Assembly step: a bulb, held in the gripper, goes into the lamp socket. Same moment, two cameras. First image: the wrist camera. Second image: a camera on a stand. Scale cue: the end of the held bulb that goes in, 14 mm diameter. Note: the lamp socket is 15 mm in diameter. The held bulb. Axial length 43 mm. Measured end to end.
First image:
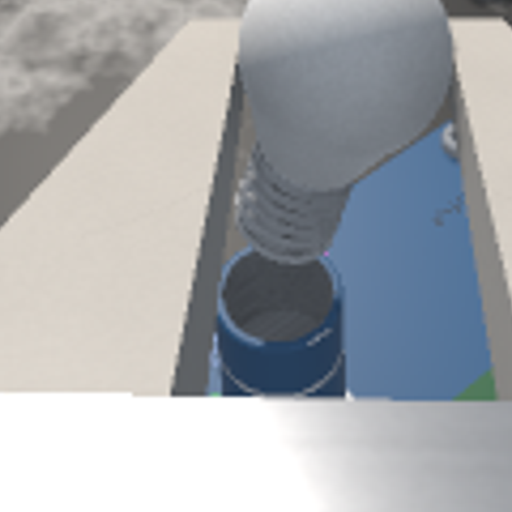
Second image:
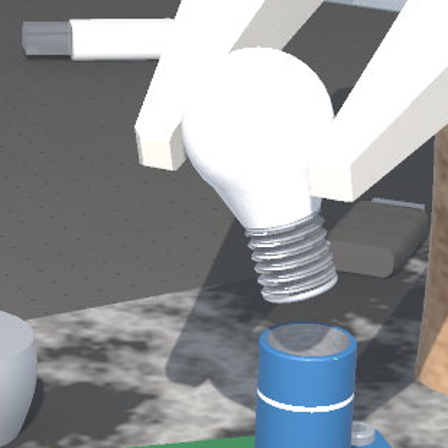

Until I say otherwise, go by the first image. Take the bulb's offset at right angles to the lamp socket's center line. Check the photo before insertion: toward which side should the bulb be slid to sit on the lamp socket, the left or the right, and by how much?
The left, 1.1 mm

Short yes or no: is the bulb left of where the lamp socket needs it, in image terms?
No

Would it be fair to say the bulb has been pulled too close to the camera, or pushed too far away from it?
pushed

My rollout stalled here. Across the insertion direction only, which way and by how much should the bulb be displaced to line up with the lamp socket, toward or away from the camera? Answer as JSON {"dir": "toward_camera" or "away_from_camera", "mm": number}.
{"dir": "toward_camera", "mm": 2.5}

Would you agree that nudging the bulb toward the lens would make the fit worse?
No

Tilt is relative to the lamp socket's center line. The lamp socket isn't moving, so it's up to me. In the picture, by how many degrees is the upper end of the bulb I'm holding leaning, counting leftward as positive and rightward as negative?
-17°

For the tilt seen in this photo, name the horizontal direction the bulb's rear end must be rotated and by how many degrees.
Left, 17°

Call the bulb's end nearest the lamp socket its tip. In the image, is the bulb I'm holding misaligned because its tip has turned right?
No

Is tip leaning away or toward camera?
toward

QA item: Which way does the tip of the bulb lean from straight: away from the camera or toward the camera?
The tip leans 2° toward the camera.

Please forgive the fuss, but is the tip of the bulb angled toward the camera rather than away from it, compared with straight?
Yes
